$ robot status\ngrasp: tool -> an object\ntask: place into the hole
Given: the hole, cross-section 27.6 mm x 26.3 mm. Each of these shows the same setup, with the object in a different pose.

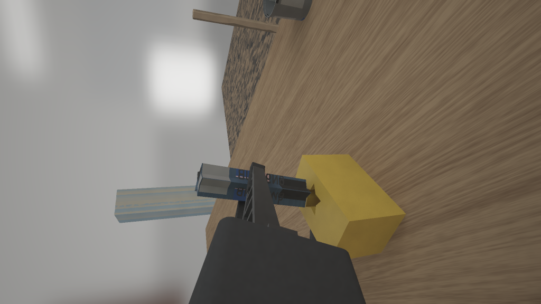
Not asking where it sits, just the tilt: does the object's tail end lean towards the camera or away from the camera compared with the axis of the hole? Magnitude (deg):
Towards, 6°
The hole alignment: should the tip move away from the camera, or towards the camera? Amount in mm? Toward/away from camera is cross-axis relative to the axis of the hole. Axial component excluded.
Towards, 5.2 mm
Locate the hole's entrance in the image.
x=311, y=198

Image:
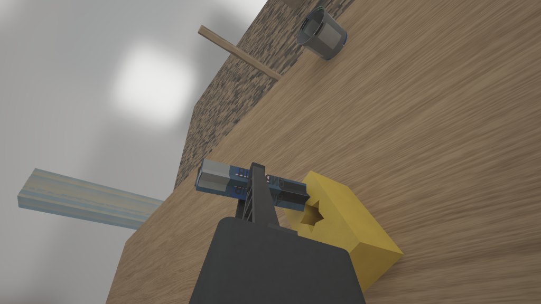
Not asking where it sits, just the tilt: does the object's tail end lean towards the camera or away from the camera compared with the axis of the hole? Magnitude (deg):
Away, 9°
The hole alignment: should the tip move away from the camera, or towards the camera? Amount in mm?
Towards, 14.8 mm
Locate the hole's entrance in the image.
x=311, y=215

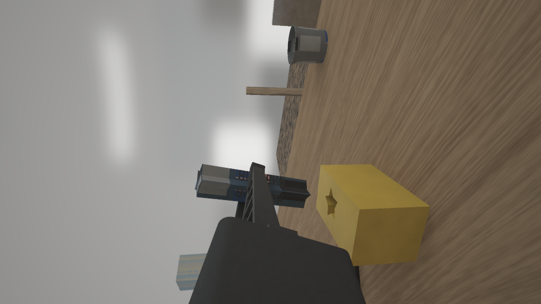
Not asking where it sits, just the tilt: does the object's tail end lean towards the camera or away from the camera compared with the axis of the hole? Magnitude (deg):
Towards, 18°
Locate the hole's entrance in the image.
x=331, y=204

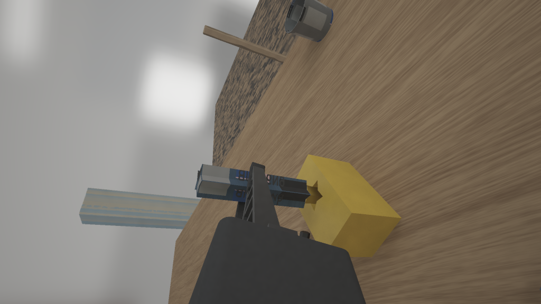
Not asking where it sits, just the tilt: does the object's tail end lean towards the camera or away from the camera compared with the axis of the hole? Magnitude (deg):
0°
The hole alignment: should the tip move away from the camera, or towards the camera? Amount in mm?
0.0 mm
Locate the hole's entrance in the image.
x=313, y=195

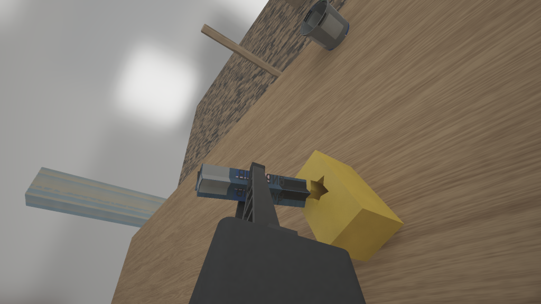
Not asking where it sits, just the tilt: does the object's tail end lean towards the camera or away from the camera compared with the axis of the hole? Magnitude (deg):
Away, 5°
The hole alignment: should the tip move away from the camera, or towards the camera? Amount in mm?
Towards, 7.5 mm
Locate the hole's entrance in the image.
x=316, y=190

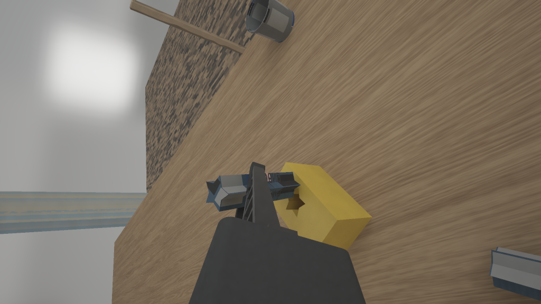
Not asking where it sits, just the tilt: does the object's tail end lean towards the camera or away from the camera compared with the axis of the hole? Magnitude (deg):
Towards, 14°
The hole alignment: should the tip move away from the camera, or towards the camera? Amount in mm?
Towards, 2.0 mm
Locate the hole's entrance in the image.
x=294, y=202

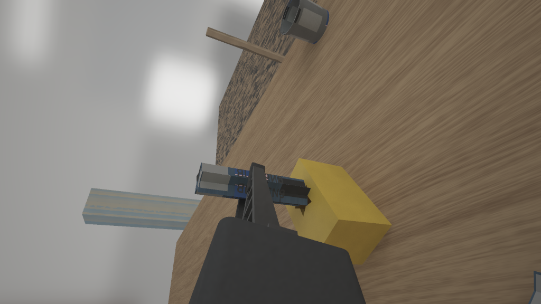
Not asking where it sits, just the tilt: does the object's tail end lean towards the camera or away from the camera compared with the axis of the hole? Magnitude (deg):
0°
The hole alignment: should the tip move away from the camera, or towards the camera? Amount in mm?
Away, 0.8 mm
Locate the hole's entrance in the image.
x=302, y=200

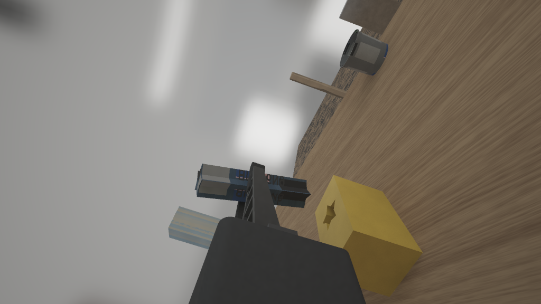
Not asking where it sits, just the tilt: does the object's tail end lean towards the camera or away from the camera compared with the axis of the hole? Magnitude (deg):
Towards, 19°
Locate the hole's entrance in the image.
x=329, y=214
